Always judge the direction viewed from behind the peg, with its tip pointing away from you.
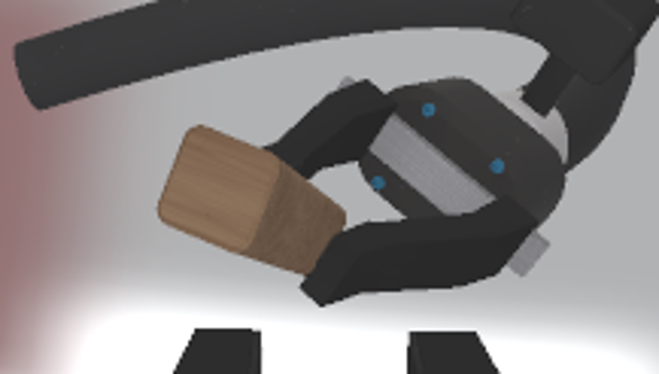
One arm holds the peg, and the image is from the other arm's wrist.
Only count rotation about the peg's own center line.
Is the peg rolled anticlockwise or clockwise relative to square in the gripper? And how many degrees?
18° clockwise
